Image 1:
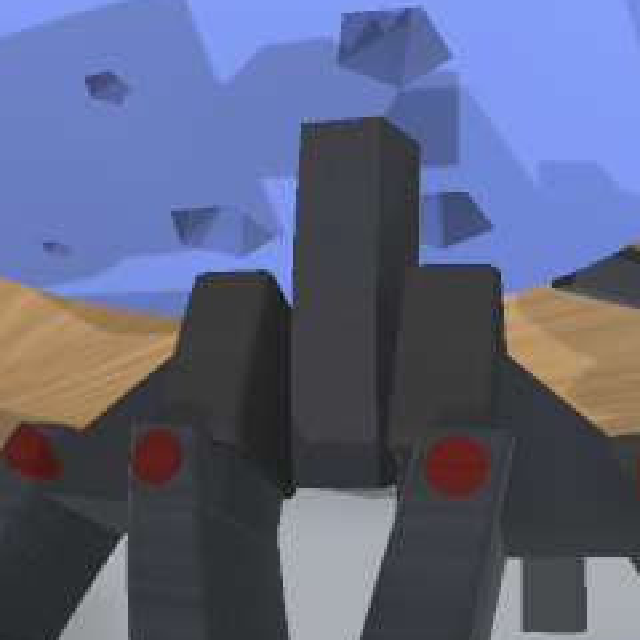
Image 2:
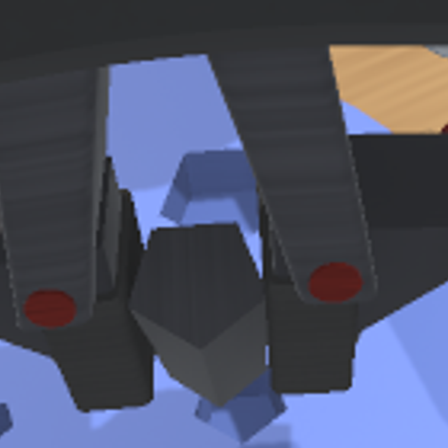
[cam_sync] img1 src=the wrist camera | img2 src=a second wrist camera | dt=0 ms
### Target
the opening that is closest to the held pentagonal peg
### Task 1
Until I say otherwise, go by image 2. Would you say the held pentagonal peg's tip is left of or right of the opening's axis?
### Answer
left

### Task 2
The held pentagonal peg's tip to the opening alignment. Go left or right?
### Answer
right

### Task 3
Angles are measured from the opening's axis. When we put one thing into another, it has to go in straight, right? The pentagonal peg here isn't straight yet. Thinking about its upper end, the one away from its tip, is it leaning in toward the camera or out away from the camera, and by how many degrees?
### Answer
In toward the camera, 15 degrees.

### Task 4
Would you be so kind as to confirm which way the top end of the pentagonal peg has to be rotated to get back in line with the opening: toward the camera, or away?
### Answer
Away
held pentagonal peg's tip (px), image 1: [355, 140]
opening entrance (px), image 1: [391, 47]
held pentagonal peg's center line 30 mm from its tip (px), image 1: [350, 441]
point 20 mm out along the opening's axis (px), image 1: [369, 193]
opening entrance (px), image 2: [240, 398]
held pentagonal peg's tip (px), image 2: [217, 358]
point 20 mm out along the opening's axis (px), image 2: [231, 333]
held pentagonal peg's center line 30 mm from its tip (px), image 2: [200, 291]
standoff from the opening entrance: 13 mm
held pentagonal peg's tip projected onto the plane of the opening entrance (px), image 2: [224, 399]
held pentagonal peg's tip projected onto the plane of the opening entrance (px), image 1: [371, 48]
